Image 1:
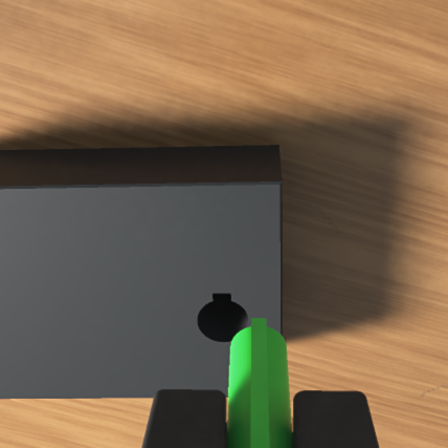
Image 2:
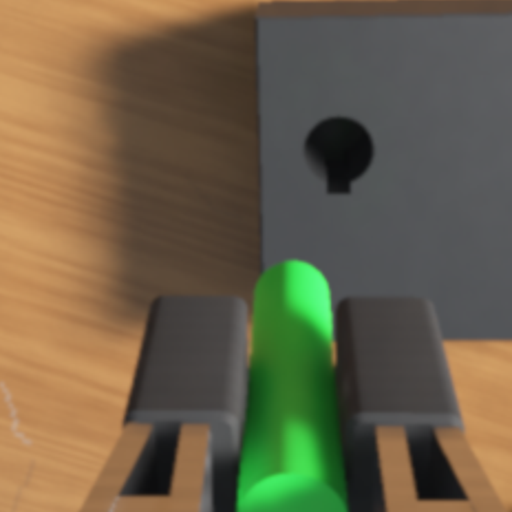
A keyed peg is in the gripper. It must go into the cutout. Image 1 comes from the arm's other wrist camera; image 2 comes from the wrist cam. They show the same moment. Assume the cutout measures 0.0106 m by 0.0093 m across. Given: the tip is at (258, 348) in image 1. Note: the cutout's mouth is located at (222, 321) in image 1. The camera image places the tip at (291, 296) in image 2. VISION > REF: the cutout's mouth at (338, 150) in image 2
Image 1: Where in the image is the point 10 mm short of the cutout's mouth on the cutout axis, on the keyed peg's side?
(220, 357)

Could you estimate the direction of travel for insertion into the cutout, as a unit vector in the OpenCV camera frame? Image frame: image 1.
[0.03, -0.43, 0.90]

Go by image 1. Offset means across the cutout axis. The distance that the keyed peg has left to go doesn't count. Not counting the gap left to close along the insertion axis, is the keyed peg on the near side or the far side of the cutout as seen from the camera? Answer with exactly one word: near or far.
near

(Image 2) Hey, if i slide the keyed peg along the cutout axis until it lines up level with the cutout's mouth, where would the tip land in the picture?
(290, 226)

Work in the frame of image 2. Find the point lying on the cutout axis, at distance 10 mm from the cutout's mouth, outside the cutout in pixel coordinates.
(343, 174)

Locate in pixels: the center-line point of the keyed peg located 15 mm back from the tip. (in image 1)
(259, 423)

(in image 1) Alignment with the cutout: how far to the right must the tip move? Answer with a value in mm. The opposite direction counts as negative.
-6

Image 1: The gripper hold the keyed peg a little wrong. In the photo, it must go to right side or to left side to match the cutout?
Left side

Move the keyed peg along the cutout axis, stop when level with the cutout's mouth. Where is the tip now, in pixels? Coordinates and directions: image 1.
(258, 271)

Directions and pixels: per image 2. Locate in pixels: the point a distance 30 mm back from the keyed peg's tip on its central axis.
(292, 461)

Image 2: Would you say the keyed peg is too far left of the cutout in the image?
Yes

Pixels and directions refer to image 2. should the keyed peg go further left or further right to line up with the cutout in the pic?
further right
